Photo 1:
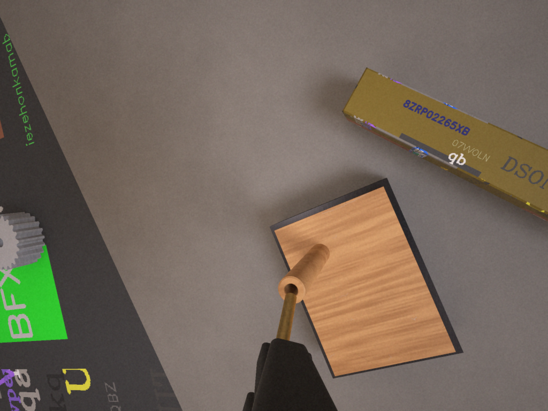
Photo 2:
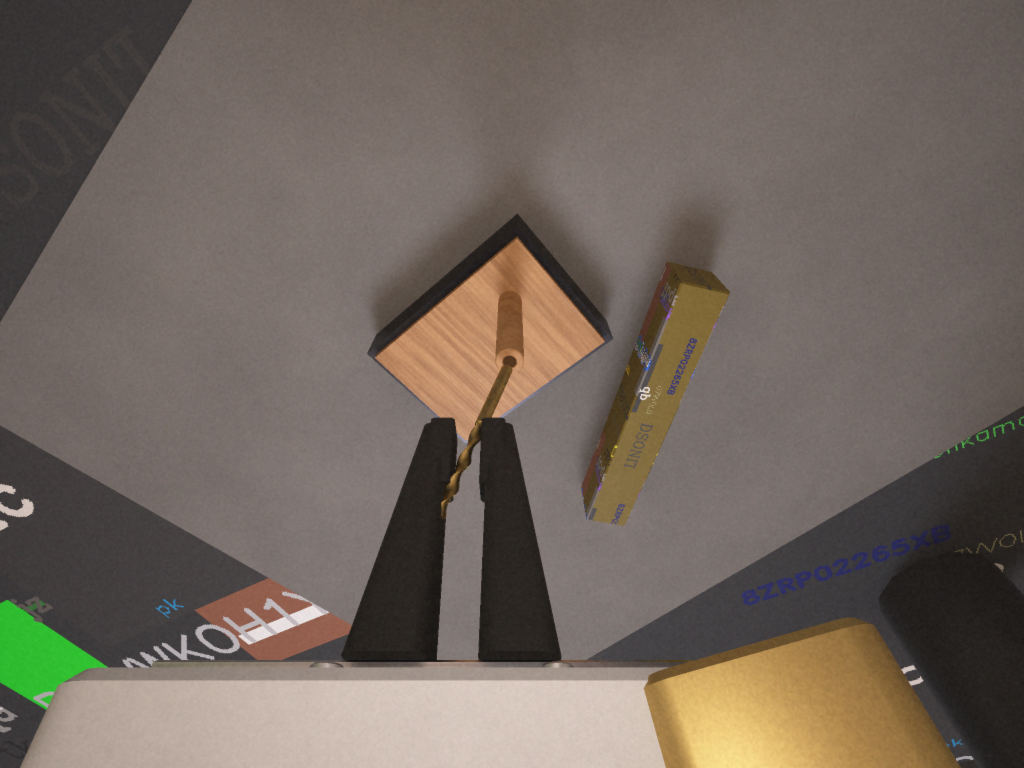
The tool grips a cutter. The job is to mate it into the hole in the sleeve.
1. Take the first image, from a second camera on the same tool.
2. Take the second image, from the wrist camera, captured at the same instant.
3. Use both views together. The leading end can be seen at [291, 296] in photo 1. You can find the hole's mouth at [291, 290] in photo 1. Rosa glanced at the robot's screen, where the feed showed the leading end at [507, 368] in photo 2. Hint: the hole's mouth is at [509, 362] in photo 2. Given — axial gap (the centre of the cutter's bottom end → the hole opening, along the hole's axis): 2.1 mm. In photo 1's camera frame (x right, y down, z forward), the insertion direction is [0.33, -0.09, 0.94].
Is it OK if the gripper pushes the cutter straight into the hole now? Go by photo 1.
Not yet. Swing the cutter's back end 8 deg to the left and 20 deg toward the top of the picture, pivoting on its leading end. Shift the cutter 0.6 mm to the left and 0.8 mm toward the top of the picture. Then push it straight in.
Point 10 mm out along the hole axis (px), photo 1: [279, 304]
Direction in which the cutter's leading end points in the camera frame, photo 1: [0.18, -0.43, 0.88]
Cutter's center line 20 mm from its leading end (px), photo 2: [482, 421]
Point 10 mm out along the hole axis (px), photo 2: [509, 380]
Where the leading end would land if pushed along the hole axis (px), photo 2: [507, 364]
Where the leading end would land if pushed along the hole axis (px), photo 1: [293, 293]
